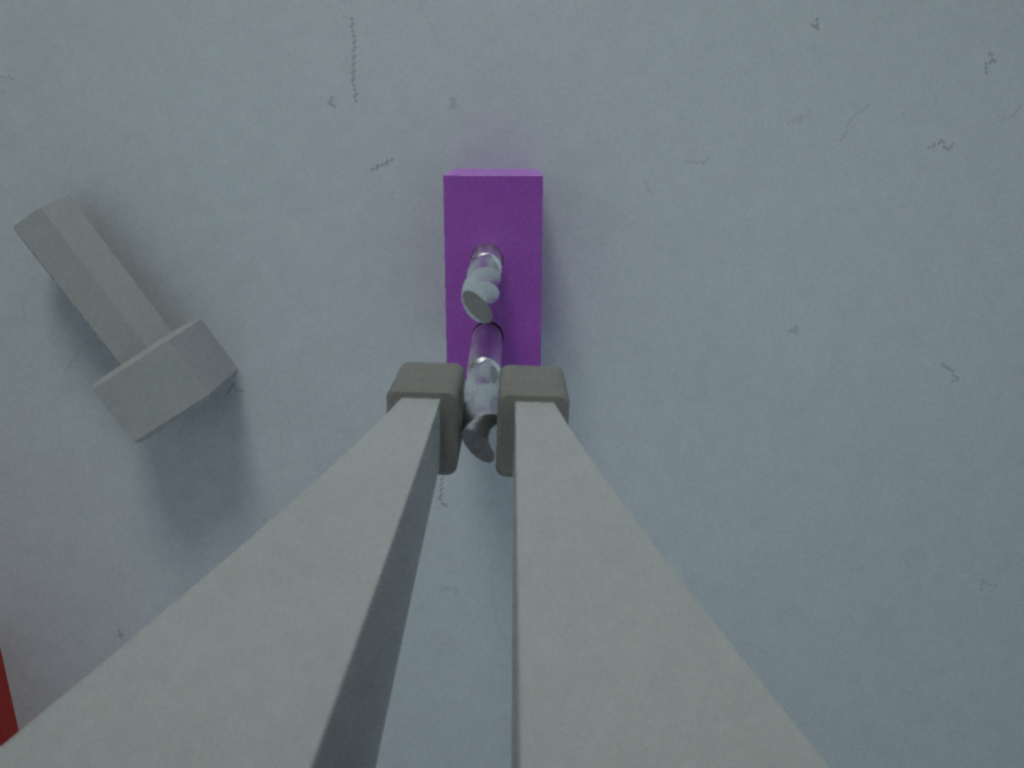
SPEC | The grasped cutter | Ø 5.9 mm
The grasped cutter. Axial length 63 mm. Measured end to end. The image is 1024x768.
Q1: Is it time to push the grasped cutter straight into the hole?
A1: Yes. It's lined up and straight, so push it straight in.
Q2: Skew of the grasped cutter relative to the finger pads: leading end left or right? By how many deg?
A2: Left, 1°
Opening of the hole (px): [487, 336]
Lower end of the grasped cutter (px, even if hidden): [487, 337]
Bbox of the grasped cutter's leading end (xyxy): [475, 325, 498, 348]
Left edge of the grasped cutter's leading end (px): [475, 337]
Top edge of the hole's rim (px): [487, 321]
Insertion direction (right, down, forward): [0.00, -0.28, 0.96]
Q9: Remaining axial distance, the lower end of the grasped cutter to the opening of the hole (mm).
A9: Hard to tell when looking along the axis: probably 0 to 10 mm. A look from the side would settle it.
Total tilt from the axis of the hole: 1°
